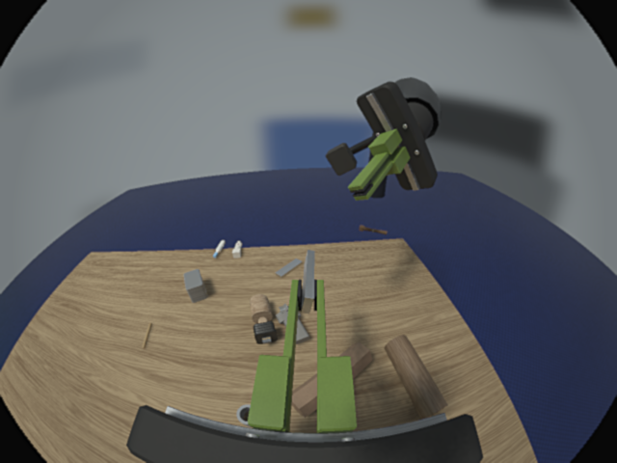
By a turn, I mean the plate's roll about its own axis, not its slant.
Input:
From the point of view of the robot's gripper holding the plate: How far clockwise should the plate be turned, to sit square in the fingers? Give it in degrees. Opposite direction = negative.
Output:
-12

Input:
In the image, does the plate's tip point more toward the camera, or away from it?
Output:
Away
